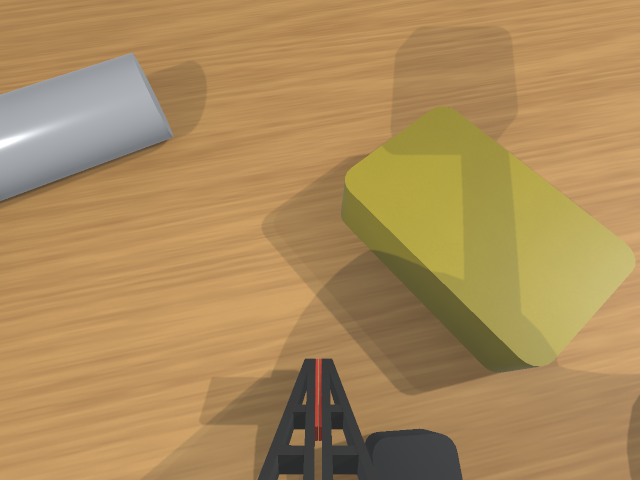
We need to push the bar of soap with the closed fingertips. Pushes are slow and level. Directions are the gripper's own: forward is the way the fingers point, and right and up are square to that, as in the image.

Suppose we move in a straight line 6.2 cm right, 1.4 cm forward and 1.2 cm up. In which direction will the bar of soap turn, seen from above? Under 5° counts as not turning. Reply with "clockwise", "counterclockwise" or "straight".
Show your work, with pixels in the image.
The push goes from (318, 365) to (497, 310).
In the image, it goes mostly right.
The center of mass is at (469, 232). Projected to the push's height, it's at (464, 237).
The push's line passes below the center of mass.
Pushing right, below the center of mass, turns it counterclockwise.
Answer: counterclockwise
